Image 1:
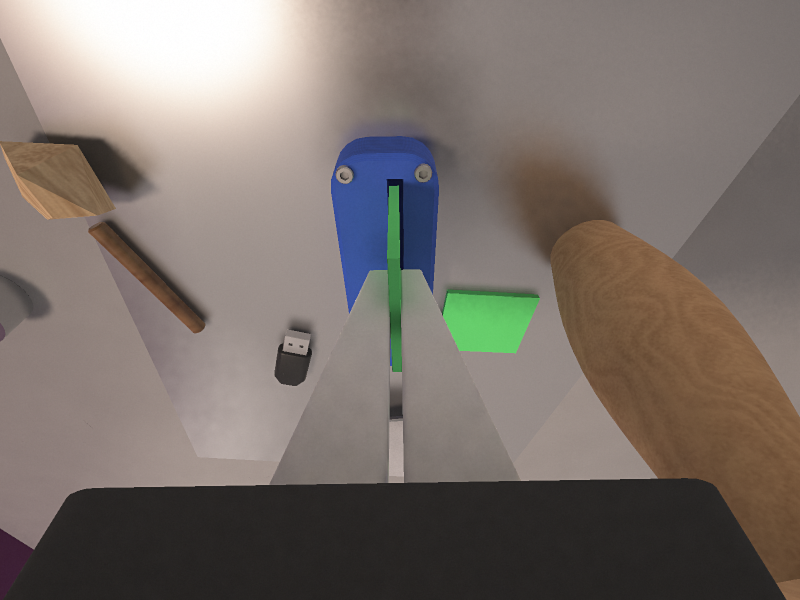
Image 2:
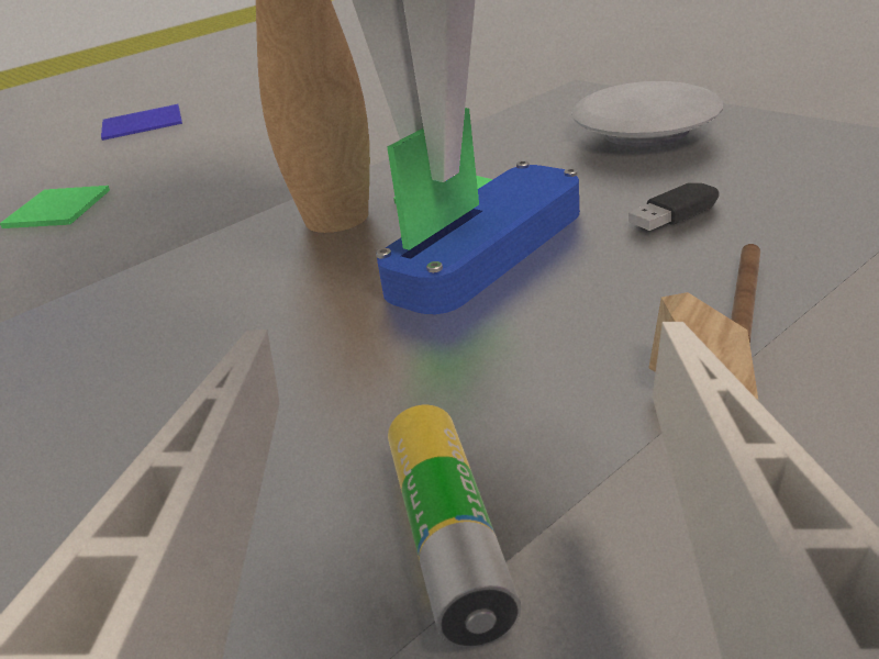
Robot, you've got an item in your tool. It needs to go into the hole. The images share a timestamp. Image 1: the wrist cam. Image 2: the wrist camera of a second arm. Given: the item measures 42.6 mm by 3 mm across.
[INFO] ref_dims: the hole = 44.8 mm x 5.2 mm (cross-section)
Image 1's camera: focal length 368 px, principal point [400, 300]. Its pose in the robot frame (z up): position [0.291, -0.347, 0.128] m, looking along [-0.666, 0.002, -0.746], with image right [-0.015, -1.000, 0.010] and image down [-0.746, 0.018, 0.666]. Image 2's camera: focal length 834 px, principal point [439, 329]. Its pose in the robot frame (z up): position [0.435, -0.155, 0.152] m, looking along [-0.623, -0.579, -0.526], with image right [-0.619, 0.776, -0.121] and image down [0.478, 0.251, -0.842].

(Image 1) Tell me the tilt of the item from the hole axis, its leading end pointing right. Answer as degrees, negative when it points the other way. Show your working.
Leading end at [395, 243]
30 mm back along its center line: [395, 302]
If it were straight, that would be at [395, 301]
The difference has a component of 0.0 px left
At about 3.5 px/mm, that's 0.0 / 3.5 = 0.0 mm
Its back end leans asin(0.0 / 30) = 0° that way
Final answer: 0
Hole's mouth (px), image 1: [396, 240]
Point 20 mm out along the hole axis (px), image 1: [396, 274]
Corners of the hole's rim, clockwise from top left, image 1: [386, 179], [403, 178], [404, 288], [391, 288]
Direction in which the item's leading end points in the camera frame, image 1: [-0.01, -0.67, 0.74]
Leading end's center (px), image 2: [442, 226]
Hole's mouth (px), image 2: [443, 232]
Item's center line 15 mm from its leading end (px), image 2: [437, 189]
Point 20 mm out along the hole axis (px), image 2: [437, 183]
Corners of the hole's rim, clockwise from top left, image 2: [399, 256], [473, 208], [483, 210], [410, 259]
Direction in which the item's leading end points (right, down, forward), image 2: [0.12, 0.84, 0.52]
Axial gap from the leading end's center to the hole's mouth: 2.9 mm
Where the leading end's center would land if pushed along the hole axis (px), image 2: [443, 233]
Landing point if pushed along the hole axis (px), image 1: [395, 239]
